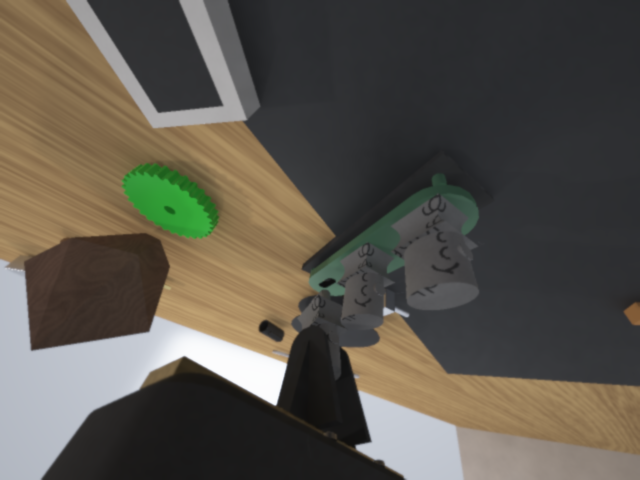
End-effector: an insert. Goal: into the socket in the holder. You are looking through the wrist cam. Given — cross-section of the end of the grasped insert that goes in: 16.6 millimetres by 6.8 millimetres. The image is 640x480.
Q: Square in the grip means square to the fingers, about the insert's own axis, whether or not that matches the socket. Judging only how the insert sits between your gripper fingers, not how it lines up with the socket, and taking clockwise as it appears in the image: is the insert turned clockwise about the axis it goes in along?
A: No
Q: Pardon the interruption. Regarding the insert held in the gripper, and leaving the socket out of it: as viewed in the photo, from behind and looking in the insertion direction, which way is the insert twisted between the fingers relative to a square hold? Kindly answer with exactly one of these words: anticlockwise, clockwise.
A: anticlockwise
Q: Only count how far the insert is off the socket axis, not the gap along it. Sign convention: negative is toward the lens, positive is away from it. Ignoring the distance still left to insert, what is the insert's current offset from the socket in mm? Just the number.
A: -3.9
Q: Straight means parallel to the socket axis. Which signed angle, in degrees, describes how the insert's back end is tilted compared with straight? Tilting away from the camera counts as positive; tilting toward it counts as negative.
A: -18°
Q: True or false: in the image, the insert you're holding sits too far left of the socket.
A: True
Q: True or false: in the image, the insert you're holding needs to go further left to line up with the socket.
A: False
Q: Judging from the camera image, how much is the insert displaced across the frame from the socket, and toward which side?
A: 2.4 mm toward the left
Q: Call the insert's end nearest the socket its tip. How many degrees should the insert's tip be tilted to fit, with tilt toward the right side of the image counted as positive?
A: 9°
